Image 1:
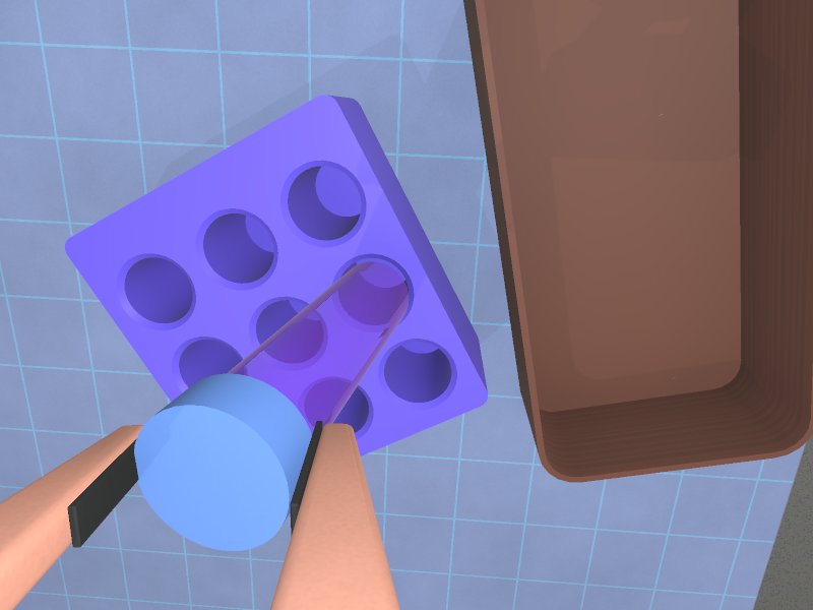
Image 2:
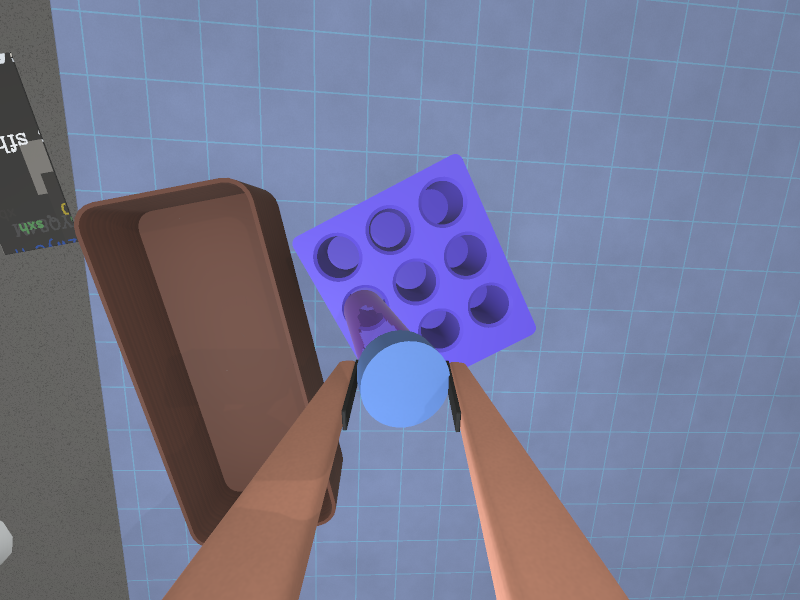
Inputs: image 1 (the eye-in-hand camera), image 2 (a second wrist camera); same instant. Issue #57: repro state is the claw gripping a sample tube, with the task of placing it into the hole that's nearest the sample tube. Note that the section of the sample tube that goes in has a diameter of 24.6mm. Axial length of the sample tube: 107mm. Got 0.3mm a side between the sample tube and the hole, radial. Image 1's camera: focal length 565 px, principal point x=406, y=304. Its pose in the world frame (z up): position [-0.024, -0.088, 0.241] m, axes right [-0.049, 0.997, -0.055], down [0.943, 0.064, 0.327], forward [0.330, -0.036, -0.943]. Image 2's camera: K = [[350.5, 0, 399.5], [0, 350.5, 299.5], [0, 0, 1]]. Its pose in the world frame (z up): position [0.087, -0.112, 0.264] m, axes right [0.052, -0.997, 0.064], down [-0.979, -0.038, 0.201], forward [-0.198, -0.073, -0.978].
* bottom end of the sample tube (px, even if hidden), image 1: x=375, y=295
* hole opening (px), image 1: x=372, y=294
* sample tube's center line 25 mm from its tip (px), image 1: x=353, y=319
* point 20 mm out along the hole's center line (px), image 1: x=365, y=313
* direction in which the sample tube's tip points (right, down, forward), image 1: [0.22, -0.32, 0.92]
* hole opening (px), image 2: x=365, y=308
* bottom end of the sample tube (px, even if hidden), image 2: x=363, y=309
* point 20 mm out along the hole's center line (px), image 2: x=364, y=316
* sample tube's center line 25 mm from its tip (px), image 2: x=369, y=319
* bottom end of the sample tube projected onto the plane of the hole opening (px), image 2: x=364, y=308
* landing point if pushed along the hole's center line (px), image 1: x=375, y=293
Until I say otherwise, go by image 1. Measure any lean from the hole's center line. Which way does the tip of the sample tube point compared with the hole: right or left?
Right
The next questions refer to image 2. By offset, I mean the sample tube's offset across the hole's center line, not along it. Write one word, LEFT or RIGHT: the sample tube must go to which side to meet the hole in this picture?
RIGHT
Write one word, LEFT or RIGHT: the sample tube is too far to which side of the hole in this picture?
LEFT
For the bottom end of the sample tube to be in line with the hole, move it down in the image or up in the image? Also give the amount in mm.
0.2 mm up
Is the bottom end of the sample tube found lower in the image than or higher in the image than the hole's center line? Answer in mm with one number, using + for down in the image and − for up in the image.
0.2
